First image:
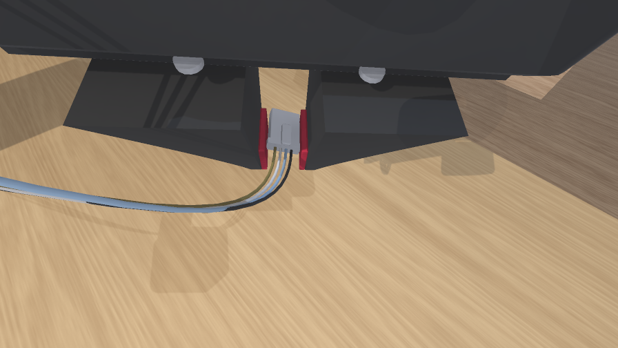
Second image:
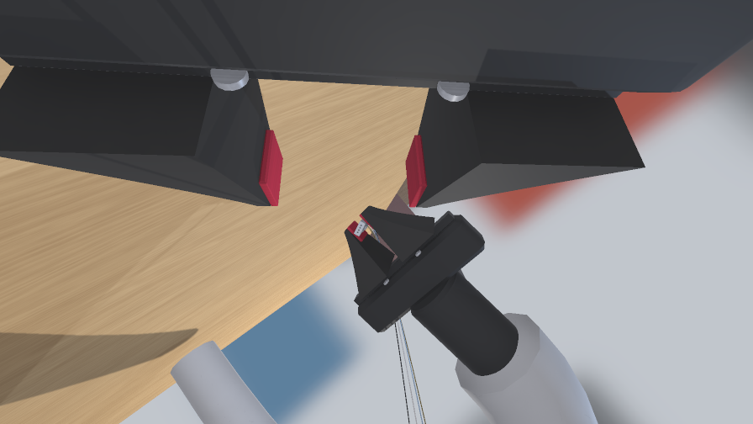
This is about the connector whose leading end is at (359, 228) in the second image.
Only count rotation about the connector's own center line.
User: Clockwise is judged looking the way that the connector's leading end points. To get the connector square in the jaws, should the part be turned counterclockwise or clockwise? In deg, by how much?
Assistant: Counterclockwise, 16°
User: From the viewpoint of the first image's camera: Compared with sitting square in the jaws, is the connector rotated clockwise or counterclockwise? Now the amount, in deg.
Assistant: Clockwise, 16°
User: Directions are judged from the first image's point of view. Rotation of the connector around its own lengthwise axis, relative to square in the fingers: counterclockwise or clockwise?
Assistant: Clockwise
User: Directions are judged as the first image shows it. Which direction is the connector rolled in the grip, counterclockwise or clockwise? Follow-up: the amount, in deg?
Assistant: Clockwise, 16°
